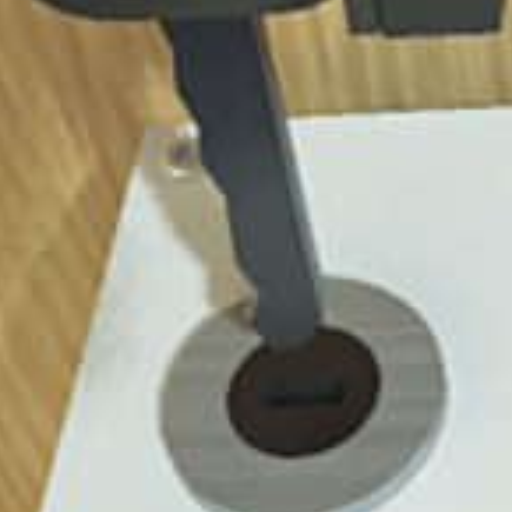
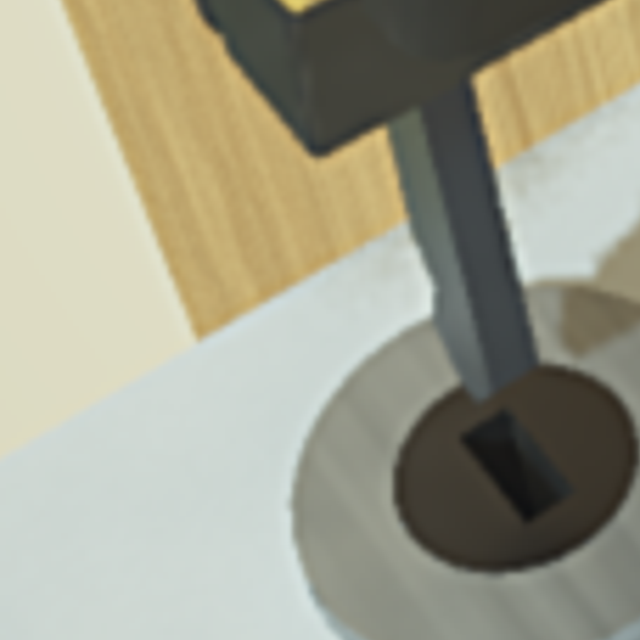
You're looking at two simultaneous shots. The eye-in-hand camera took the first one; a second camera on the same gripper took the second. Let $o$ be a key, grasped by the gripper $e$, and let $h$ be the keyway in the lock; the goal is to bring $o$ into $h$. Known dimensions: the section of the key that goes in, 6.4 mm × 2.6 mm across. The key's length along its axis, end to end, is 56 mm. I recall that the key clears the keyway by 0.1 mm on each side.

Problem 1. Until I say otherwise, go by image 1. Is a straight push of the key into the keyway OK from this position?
Yes. It's lined up and straight, so push it straight in.
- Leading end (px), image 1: [289, 334]
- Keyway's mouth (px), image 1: [304, 389]
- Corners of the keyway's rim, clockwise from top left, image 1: [265, 375], [347, 372], [344, 403], [260, 407]
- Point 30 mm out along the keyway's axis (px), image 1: [232, 126]
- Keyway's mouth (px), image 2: [516, 464]
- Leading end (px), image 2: [491, 375]
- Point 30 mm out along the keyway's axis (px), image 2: [401, 41]
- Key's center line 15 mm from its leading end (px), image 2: [437, 165]
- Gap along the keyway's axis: 7.2 mm
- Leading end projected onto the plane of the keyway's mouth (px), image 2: [515, 465]
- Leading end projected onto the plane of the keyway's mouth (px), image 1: [304, 390]

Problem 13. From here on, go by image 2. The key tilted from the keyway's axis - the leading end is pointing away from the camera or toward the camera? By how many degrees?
0°
